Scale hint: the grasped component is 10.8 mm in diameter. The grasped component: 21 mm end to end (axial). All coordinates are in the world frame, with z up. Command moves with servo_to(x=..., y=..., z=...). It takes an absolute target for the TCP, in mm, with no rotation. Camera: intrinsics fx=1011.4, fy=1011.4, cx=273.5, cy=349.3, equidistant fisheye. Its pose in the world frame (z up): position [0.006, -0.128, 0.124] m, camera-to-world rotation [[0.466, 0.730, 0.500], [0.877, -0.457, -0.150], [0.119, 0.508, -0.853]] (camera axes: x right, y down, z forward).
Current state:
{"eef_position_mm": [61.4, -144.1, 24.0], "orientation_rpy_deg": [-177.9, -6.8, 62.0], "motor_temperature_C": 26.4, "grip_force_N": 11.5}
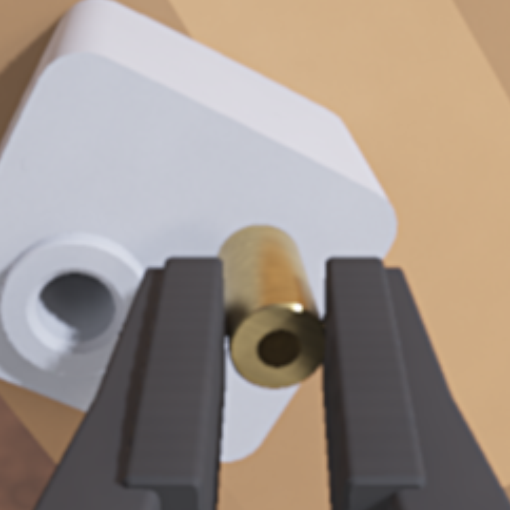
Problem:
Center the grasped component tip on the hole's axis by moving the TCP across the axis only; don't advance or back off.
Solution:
servo_to(x=58.7, y=-170.3, z=24.0)
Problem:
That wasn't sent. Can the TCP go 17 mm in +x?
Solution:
servo_to(x=78.4, y=-144.1, z=24.0)
